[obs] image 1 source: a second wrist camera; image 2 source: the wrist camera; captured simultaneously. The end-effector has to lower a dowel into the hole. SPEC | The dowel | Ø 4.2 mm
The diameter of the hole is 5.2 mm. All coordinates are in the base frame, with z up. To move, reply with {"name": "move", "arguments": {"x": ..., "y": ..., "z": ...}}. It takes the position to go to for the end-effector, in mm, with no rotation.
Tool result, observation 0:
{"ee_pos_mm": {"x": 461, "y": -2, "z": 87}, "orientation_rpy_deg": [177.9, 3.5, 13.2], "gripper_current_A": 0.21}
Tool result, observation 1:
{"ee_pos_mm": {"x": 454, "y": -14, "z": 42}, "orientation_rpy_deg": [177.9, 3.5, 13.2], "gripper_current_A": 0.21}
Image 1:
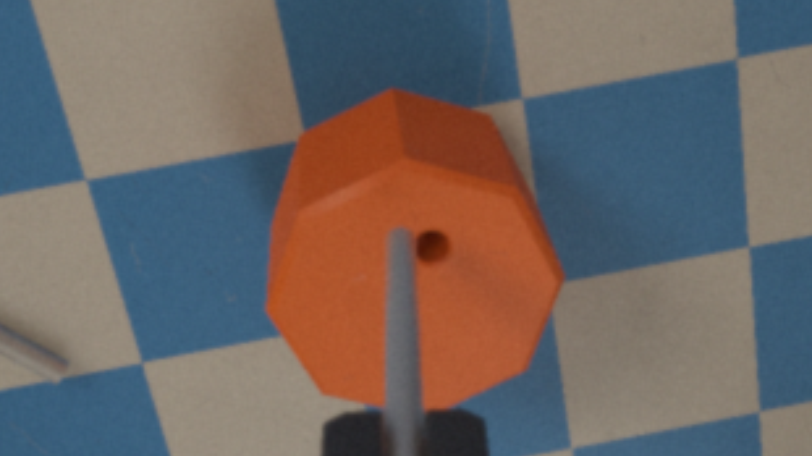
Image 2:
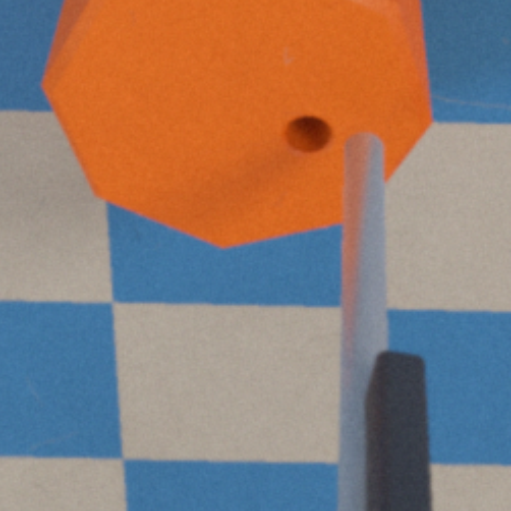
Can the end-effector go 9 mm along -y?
{"name": "move", "arguments": {"x": 454, "y": -23, "z": 42}}

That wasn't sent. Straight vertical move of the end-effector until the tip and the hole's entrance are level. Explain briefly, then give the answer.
Now at {"x": 454, "y": -14, "z": 42}
Move by {"x": 0, "y": 0, "z": -7}
x: 454 + 0 = 454
y: -14 + 0 = -14
z: 42 - 7 = 35
Final answer: {"name": "move", "arguments": {"x": 454, "y": -14, "z": 35}}

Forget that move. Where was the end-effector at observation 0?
{"x": 461, "y": -2, "z": 87}
